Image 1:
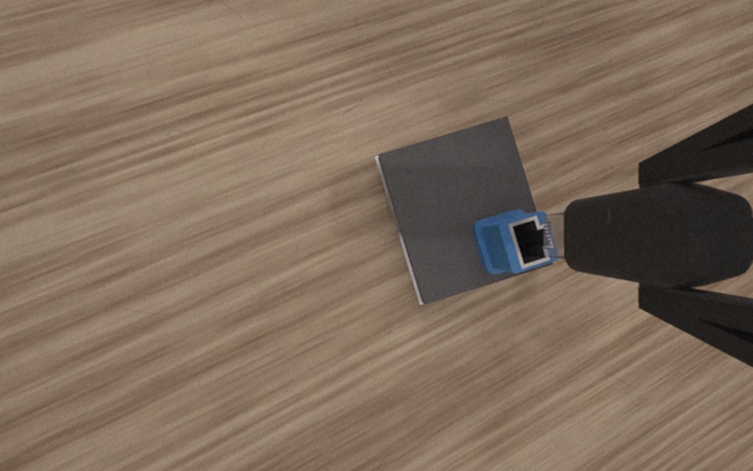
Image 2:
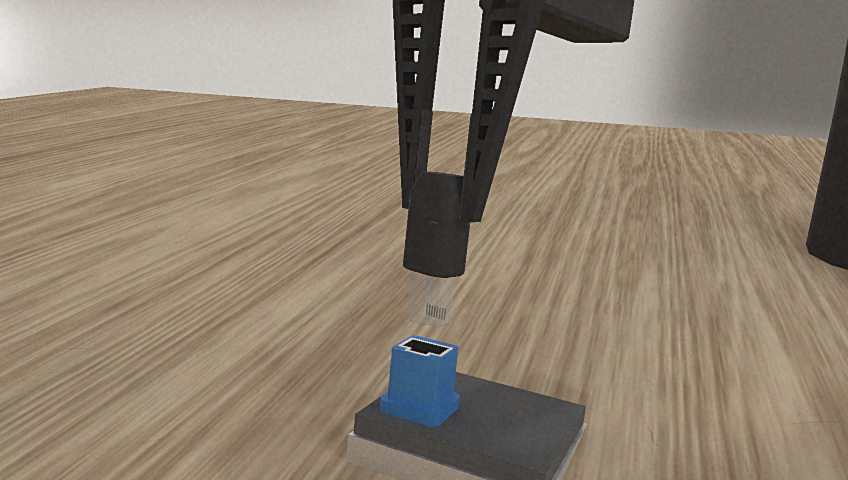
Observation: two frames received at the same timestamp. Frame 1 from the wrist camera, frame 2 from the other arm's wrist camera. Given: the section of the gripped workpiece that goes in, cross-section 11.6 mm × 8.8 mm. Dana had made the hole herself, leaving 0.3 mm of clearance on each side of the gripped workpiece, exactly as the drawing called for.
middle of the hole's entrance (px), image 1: (529, 242)

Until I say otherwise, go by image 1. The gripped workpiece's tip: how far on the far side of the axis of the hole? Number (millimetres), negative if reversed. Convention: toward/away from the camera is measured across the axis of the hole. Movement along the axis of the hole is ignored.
2.6

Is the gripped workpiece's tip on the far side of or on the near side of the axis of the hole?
far side
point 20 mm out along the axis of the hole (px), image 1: (569, 242)
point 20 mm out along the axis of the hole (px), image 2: (432, 282)
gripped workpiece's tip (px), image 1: (554, 235)
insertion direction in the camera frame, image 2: [-0.09, 0.98, 0.18]

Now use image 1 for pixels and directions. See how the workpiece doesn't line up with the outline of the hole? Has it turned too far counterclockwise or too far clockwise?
clockwise

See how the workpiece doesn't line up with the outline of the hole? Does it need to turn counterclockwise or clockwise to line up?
counterclockwise

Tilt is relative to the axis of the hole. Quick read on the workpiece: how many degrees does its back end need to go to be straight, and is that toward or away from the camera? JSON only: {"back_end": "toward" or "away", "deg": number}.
{"back_end": "away", "deg": 2}

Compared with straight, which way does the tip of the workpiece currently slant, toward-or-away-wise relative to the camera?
Away from the camera
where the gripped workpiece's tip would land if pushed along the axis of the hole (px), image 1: (537, 235)
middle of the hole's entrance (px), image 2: (425, 347)
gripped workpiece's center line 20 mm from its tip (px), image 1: (605, 235)
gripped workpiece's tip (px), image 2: (427, 320)
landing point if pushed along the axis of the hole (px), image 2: (424, 350)
